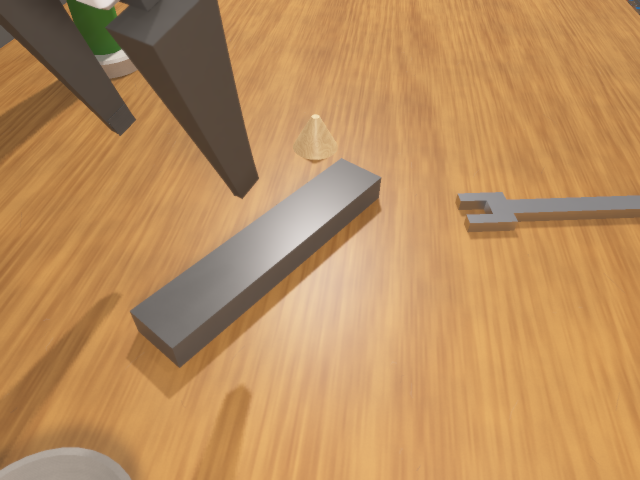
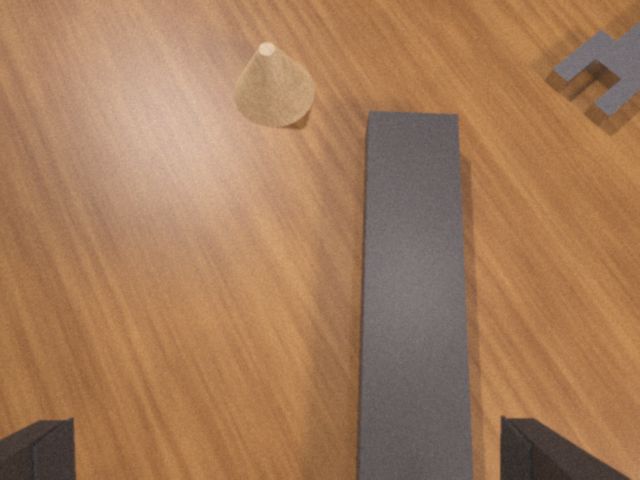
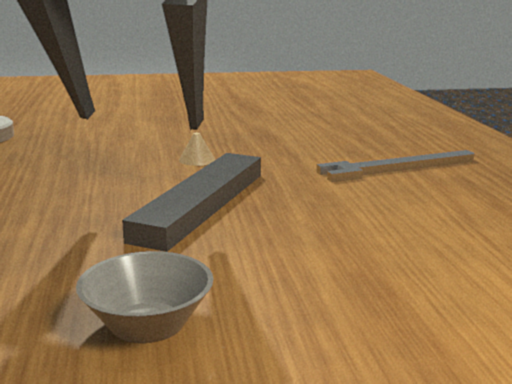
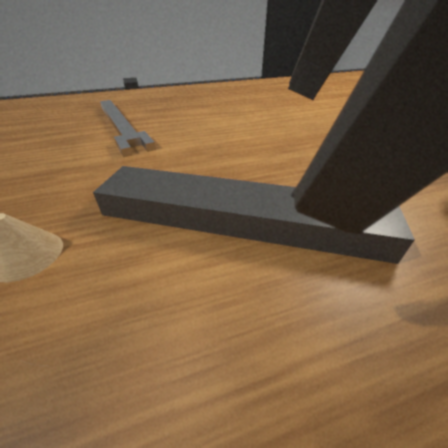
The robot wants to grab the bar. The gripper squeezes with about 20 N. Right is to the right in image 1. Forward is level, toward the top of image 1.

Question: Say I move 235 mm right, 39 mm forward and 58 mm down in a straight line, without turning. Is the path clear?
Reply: Yes
